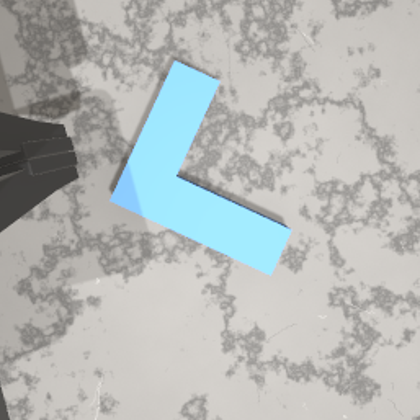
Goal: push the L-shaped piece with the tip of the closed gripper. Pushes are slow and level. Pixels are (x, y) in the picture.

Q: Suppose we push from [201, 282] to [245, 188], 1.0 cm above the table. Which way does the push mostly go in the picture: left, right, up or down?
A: up

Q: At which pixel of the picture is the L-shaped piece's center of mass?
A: [191, 178]

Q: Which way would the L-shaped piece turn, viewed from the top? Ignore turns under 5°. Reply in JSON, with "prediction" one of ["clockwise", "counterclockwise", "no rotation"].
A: {"prediction": "counterclockwise"}
